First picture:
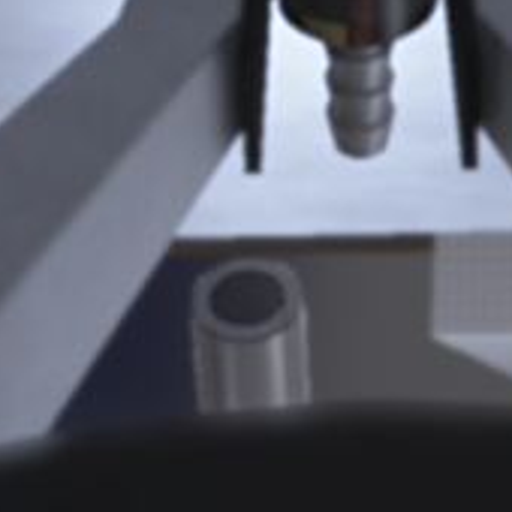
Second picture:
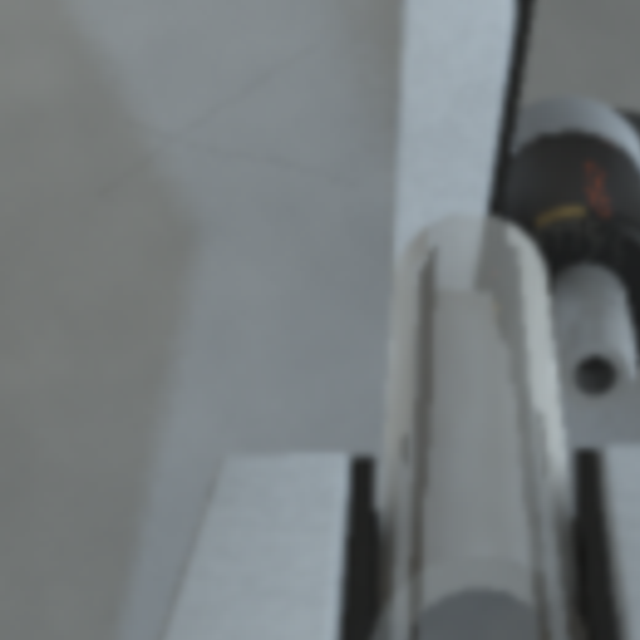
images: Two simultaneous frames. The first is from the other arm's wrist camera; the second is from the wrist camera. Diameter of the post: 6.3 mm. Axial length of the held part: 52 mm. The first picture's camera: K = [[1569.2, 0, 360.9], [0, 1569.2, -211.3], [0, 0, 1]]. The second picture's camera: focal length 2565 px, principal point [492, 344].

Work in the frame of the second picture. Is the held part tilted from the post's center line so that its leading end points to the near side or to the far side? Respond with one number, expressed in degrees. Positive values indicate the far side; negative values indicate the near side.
0
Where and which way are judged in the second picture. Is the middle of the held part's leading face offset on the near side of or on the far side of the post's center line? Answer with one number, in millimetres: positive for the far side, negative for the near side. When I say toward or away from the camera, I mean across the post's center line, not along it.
-11.0
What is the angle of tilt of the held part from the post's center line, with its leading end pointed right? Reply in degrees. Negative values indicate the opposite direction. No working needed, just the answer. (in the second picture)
0
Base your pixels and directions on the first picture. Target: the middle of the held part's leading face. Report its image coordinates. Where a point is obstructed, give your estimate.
[247, 297]
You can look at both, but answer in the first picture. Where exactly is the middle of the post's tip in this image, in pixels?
[360, 141]
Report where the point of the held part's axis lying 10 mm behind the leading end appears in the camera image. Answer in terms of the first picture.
[252, 378]
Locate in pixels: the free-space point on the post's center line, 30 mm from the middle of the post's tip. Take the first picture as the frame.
[366, 378]
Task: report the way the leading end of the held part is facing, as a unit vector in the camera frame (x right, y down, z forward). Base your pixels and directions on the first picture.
[-0.02, -0.88, -0.47]
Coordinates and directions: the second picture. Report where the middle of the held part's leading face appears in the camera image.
[469, 284]
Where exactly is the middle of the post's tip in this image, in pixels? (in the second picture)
[595, 376]
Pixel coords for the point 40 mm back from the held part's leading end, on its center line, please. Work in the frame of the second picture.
[476, 545]
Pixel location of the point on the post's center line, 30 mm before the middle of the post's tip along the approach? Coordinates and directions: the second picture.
[622, 560]
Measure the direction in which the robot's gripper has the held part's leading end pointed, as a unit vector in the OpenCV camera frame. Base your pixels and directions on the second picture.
[-0.02, -0.35, 0.94]
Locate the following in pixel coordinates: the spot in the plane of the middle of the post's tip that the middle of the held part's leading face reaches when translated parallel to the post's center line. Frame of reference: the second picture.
[468, 238]
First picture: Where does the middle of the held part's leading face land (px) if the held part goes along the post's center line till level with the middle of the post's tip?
[241, 213]
